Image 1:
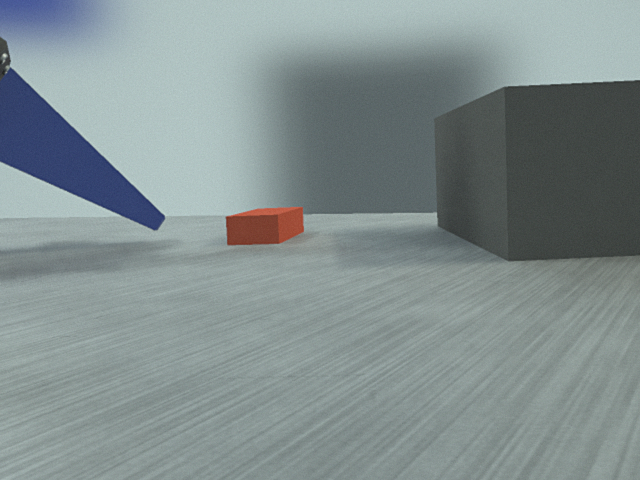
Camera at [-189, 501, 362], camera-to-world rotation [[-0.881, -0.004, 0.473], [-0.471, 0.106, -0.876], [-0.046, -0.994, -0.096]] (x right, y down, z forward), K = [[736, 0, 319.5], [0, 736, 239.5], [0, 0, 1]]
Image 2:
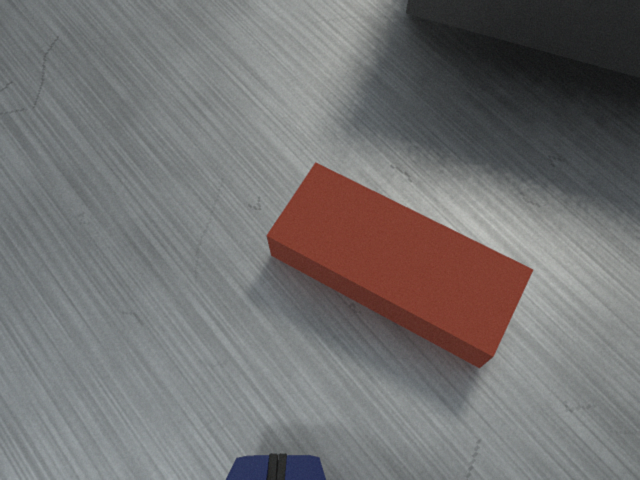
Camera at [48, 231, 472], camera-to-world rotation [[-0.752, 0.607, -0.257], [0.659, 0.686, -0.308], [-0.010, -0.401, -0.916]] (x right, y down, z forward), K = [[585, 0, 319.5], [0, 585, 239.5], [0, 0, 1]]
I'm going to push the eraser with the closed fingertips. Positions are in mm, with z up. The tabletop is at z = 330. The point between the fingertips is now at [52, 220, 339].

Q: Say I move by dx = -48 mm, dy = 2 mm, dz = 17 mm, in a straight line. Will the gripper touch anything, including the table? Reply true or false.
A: false

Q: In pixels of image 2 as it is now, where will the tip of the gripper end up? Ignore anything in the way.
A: [459, 302]

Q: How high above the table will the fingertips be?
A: 26 mm
